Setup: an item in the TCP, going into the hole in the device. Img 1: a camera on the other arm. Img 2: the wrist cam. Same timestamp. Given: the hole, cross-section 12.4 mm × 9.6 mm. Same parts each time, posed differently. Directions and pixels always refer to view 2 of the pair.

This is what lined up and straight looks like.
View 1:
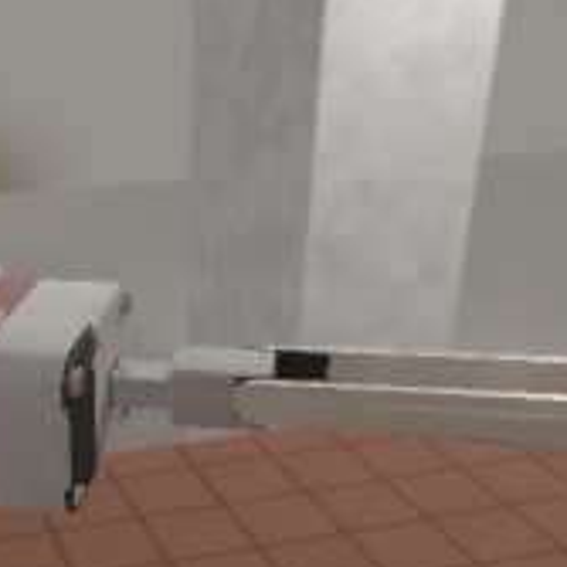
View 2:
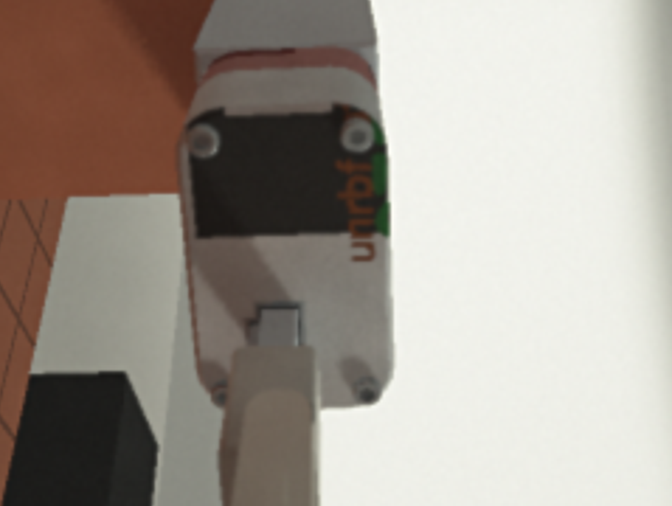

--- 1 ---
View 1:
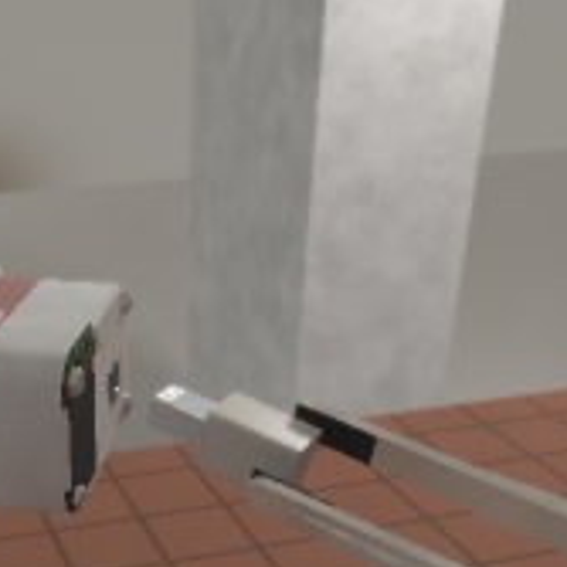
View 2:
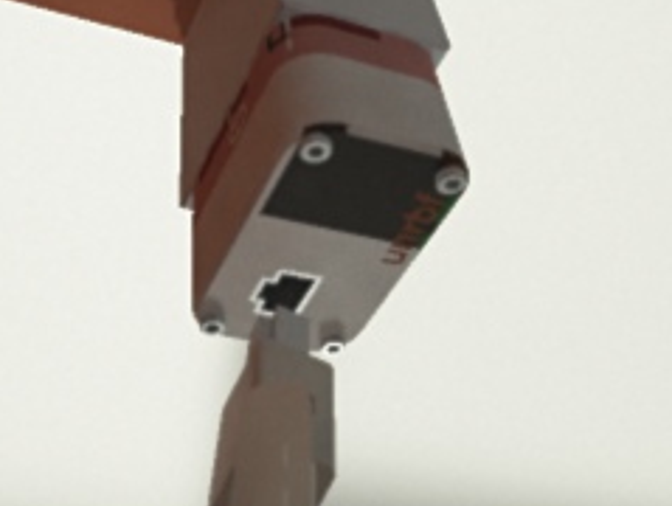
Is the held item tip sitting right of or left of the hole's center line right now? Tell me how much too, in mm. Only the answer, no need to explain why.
2 mm left
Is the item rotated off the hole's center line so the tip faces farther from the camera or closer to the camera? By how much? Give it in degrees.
21 deg farther
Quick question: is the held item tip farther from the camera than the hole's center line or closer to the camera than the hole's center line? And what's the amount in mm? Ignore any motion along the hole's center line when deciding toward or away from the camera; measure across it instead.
4 mm closer
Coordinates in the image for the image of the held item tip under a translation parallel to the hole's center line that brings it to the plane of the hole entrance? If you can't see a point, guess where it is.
(276, 282)

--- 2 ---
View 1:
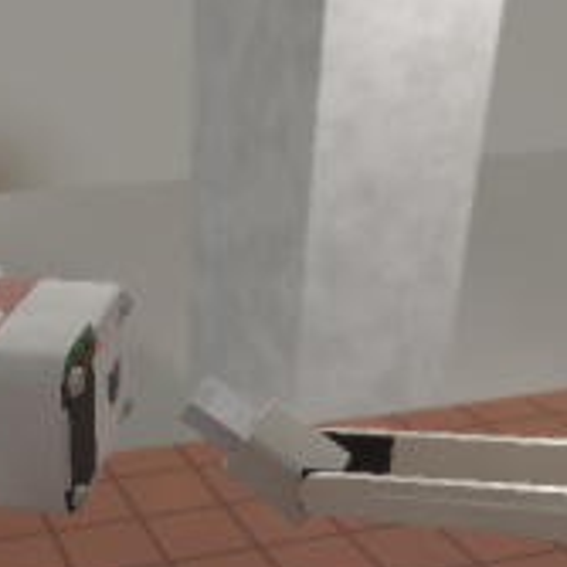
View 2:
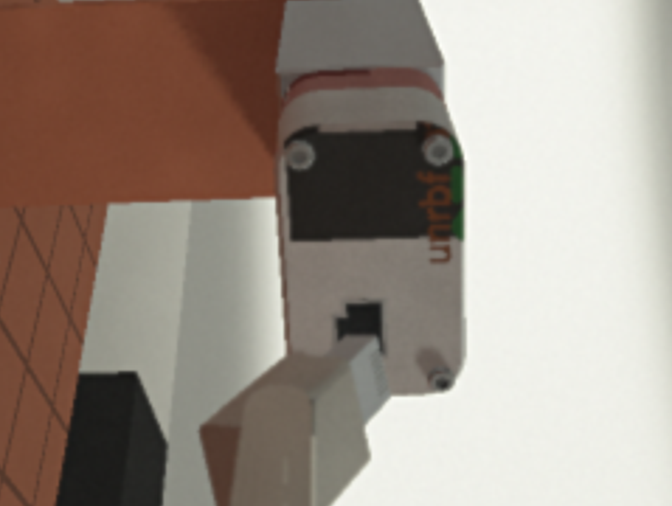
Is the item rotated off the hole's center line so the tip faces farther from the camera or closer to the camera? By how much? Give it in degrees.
9 deg farther
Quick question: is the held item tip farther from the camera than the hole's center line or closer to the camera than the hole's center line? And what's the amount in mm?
7 mm closer
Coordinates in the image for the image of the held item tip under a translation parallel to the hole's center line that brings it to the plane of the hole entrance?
(364, 299)

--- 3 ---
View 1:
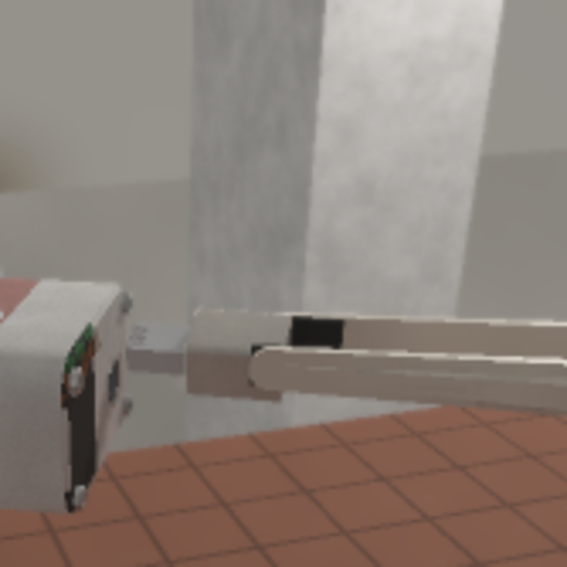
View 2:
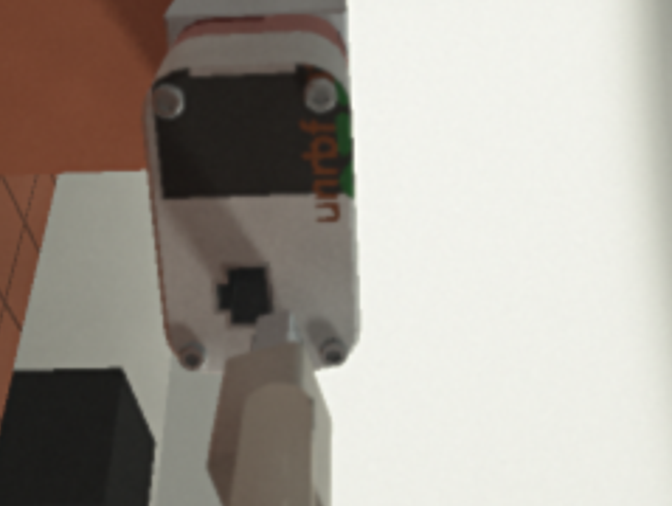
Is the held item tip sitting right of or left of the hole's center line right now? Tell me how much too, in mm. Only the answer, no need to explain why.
8 mm right
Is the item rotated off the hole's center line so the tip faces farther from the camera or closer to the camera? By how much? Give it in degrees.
1 deg farther
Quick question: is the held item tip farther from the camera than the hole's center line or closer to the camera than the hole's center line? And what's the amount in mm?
6 mm farther
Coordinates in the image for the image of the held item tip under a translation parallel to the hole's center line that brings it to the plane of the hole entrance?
(284, 328)
